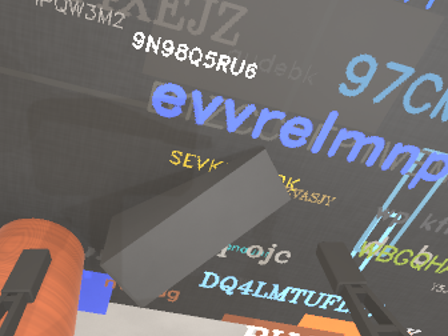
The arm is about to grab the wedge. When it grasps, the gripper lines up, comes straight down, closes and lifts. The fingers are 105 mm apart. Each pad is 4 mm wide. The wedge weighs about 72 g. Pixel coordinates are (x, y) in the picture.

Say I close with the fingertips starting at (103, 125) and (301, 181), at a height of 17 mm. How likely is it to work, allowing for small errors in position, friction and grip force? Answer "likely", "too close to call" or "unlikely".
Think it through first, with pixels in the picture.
Way in: clear.
Between the pads: nothing. They close 11 mm short of it.
Answer: unlikely
